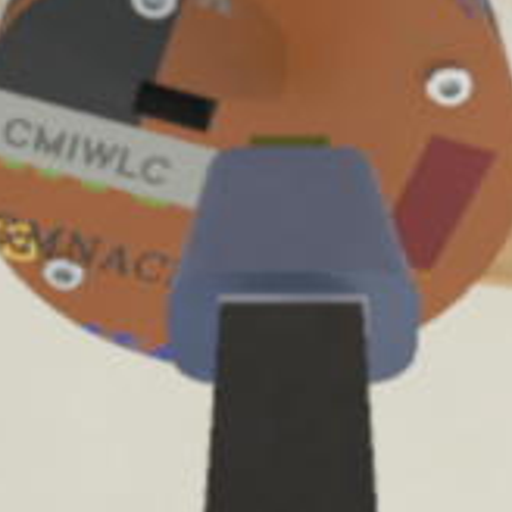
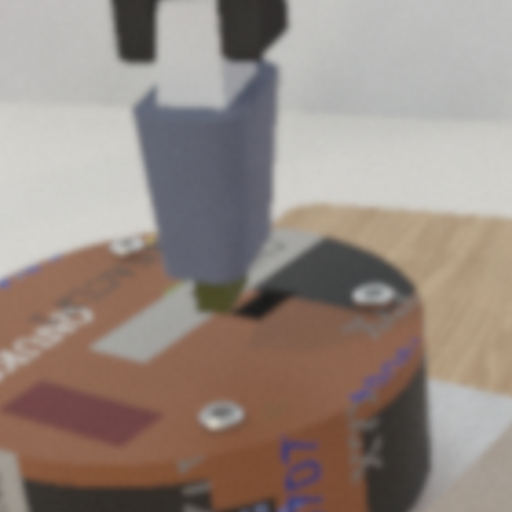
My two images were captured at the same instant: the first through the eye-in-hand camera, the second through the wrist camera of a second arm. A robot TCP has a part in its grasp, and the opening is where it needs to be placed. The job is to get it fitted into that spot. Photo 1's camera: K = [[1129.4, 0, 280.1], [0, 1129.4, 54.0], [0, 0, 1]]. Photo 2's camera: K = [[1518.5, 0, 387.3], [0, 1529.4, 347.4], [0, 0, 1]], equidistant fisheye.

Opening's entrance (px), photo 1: (174, 106)
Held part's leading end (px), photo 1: (288, 151)
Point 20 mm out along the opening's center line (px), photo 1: (159, 199)
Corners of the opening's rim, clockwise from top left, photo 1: (142, 80), (216, 101), (205, 132), (131, 111)
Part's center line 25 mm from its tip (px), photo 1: (291, 276)
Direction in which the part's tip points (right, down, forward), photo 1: [-0.01, -0.50, 0.87]
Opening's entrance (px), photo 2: (263, 303)
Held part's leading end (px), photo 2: (222, 298)
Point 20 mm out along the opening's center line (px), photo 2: (251, 189)
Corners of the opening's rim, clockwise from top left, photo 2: (230, 314), (267, 287), (295, 293), (258, 320)
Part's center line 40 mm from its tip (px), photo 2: (205, 45)
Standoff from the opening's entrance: 8.8 mm
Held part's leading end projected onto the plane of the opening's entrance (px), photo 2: (228, 349)
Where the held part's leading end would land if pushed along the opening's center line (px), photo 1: (289, 113)
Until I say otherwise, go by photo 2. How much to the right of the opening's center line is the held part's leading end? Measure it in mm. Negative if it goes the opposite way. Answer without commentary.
-6.3
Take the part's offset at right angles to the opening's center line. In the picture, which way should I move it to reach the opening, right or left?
right
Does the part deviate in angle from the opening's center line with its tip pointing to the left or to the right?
Left
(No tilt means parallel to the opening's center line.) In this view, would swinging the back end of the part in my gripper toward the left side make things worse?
No
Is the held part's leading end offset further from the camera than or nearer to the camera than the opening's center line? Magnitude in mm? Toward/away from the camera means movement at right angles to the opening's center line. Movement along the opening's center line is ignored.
Nearer, 14.9 mm
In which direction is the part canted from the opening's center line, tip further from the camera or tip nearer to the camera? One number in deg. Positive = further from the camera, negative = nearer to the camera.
+2
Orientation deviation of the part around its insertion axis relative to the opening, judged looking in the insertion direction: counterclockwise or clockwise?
counterclockwise
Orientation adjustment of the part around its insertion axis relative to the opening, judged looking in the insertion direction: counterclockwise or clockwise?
clockwise
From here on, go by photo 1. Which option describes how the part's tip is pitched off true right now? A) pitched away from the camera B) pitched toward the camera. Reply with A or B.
A
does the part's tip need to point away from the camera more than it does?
no
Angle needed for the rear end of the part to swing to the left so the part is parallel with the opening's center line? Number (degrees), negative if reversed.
+1
